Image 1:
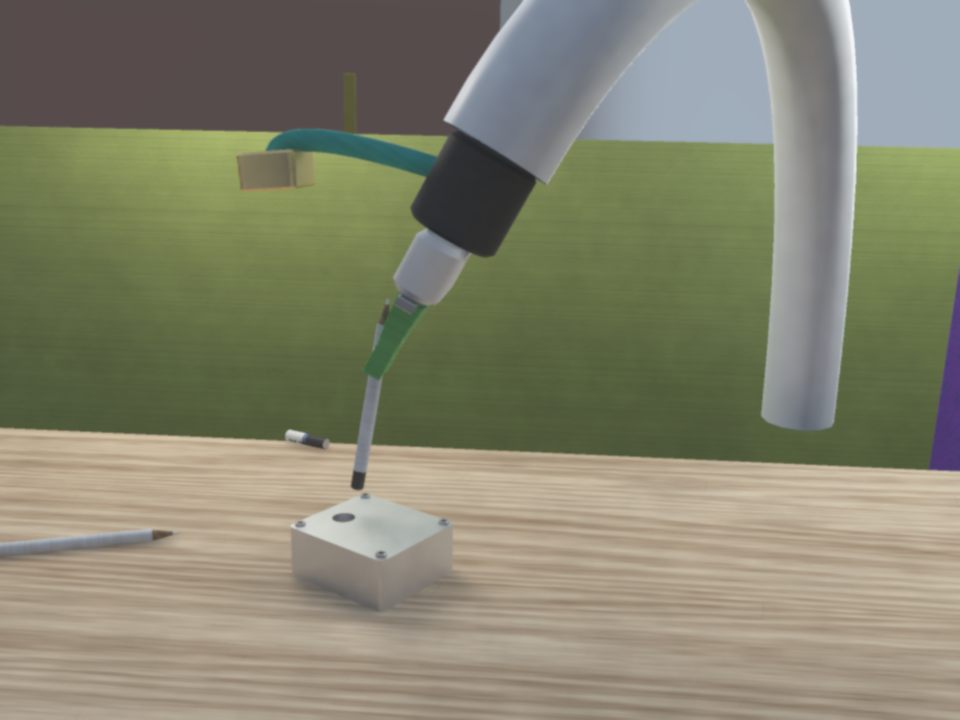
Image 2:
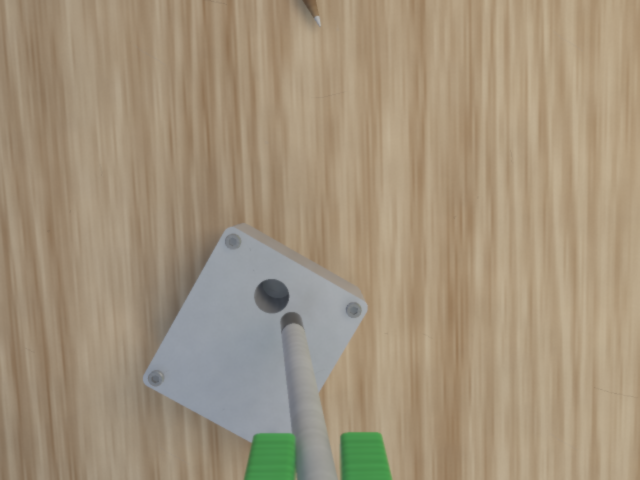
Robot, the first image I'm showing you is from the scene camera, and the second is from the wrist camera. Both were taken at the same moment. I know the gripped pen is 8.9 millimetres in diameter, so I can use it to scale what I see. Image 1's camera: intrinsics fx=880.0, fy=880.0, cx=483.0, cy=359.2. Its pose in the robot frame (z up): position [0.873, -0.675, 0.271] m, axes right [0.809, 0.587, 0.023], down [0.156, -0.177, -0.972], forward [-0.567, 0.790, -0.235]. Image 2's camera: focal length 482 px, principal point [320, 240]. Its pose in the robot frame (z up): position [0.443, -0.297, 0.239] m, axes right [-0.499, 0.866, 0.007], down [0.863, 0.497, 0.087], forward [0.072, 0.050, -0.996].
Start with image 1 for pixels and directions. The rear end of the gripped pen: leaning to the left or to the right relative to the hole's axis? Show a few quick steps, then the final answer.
Leading end at [356, 488]
50 mm back along its center line: [369, 415]
If it were straight, that would be at [356, 416]
The difference has a component of 13.1 px to the right
At about 1.56 px/mm, that's 13.1 / 1.56 = 8.4 mm
Its rear end leans asin(8.4 / 50) = 10° that way, so its leading end points to the left
So: right

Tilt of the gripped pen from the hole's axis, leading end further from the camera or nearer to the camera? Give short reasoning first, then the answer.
Leading end at [356, 488]
50 mm back along its center line: [369, 415]
If it were straight, that would be at [356, 416]
The difference has a component of 1.7 px further from the camera
At about 0.46 px/mm, that's 1.7 / 0.46 = 3.7 mm
Its rear end leans asin(3.7 / 50) = 4° that way, so its leading end points nearer to the camera
So: nearer

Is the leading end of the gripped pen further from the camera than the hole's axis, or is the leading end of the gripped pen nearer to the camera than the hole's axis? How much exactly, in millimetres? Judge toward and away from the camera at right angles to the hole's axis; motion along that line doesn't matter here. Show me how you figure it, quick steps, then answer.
Image 1: leading end at [356, 488], hole at [343, 517]
Image 2: leading end at [291, 321], hole at [271, 296]
Let g be the gap along the axis, d the offset away from image 1's camera, and s the offset to the right in image 1
s ≈ 8.8 mm
In image 1 it looks 18.3 mm out along the axis: 0.92 g + 0.4 d = 18.3
In image 2 it looks 11.2 mm across the axis (right is positive): 0.78 d + 0.63 s = 11.2
Solving: g = 16.7 mm, d = 7.3 mm
So: 7.3 mm further
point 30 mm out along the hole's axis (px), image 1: [342, 474]
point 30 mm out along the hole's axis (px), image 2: [264, 312]
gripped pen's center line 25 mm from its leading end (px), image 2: [295, 349]
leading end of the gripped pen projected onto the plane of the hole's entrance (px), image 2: [293, 311]
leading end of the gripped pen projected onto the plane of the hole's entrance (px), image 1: [357, 512]

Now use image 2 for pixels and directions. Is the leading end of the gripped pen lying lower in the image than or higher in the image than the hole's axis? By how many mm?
6.7 mm lower

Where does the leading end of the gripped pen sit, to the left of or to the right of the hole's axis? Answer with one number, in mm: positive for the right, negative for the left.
9.2

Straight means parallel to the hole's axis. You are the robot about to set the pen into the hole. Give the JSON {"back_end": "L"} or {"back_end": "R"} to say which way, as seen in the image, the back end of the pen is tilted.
{"back_end": "R"}

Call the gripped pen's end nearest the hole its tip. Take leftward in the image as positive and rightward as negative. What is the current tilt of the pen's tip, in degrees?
7°
